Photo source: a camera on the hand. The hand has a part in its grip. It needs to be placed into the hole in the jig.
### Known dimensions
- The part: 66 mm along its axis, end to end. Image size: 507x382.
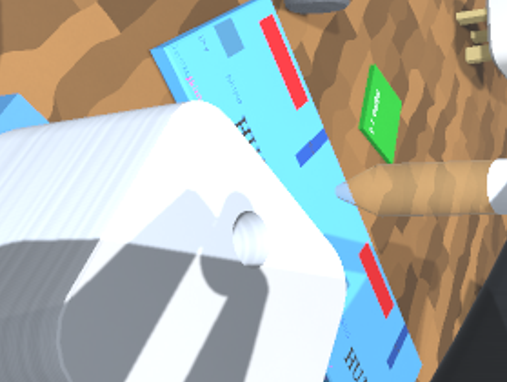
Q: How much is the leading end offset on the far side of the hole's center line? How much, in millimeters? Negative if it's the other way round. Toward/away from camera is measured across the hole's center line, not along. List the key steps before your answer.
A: Leading end at (339, 191), hole at (251, 239)
Gap along the axis ≈ 19.7 mm
Pushed straight in, it lands at (238, 206)
Its miss has a component of 7.5 px towards the camera
Scale that way ≈ 3.37 px/mm
Offset = 7.5 / 3.37 = 2.2 mm
So: -2.2
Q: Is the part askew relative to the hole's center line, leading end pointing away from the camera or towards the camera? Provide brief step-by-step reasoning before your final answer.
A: If it were straight, the part would be seen about 62° from end-on
It's seen about 53° from end-on
Its back end leans 62 - 53 = 9° towards the camera, so its leading end points away from the camera
So: away
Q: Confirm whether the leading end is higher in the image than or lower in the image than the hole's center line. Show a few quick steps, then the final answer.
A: Leading end at (339, 191), hole at (251, 239)
Gap along the axis ≈ 19.7 mm
Pushed straight in, it lands at (238, 206)
Its miss has a component of 34.2 px up in the image
Scale that way ≈ 5.25 px/mm
Offset = 34.2 / 5.25 = 6.5 mm
So: higher
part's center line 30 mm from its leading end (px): (487, 187)
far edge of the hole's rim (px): (269, 236)
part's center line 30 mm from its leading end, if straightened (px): (494, 168)
